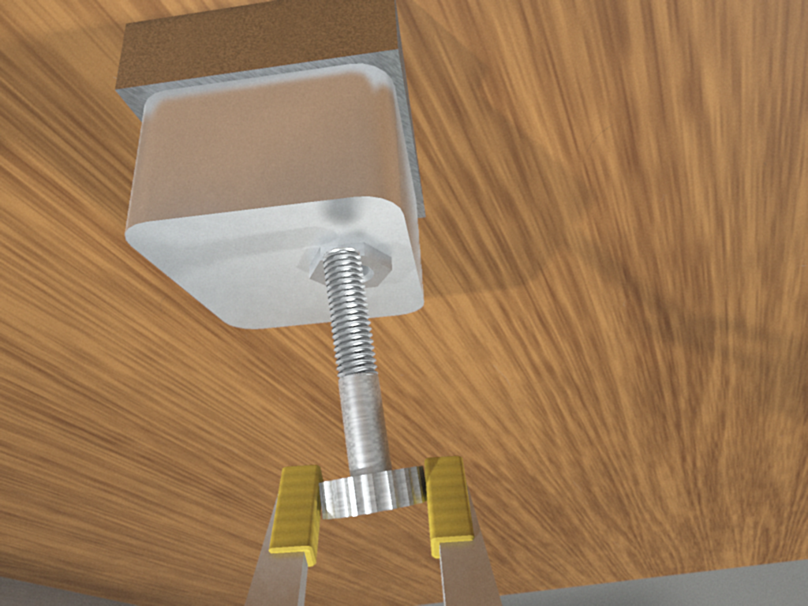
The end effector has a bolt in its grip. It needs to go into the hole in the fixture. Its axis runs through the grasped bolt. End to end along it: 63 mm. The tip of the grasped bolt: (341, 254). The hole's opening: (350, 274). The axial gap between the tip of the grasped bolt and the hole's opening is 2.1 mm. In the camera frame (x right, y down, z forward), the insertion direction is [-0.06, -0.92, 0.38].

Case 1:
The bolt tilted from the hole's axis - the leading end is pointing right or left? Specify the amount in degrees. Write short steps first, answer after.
Leading end at (341, 254)
50 mm back along its center line: (368, 452)
If it were straight, that would be at (344, 453)
The difference has a component of 24.2 px right
At about 4.42 px/mm, that's 24.2 / 4.42 = 5.5 mm
Its rear end leans asin(5.5 / 50) = 6° that way, so its leading end points left
Final answer: 6 deg left

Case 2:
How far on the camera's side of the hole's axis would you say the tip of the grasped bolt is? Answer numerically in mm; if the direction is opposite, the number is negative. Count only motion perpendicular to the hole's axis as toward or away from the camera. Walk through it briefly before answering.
Leading end at (341, 254), hole at (350, 274)
Gap along the axis ≈ 2.1 mm
Pushed straight in, it lands at (341, 247)
Its miss has a component of 27.3 px towards the camera
Scale that way ≈ 1.67 px/mm
Offset = 27.3 / 1.67 = 16.3 mm
Final answer: 16.3

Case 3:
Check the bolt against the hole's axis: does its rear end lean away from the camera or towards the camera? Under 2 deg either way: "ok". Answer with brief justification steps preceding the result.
If it were straight, the bolt would be seen about 62° from end-on
It's seen about 67° from end-on
Its rear end leans 67 - 62 = 5° away from the camera, so its leading end points towards the camera
Final answer: Away

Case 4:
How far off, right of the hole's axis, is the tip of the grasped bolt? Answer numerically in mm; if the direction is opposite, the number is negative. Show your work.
Leading end at (341, 254), hole at (350, 274)
Gap along the axis ≈ 2.1 mm
Pushed straight in, it lands at (341, 247)
Its miss has a component of 8.9 px left
Scale that way ≈ 3.68 px/mm
Offset = 8.9 / 3.68 = 2.4 mm
Final answer: -2.4

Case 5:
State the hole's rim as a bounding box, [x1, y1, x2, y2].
[331, 265, 369, 282]

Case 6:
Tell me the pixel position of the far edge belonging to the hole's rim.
(350, 282)

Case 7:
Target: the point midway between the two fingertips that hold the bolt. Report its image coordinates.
(373, 469)

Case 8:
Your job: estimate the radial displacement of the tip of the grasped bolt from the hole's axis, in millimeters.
16.6
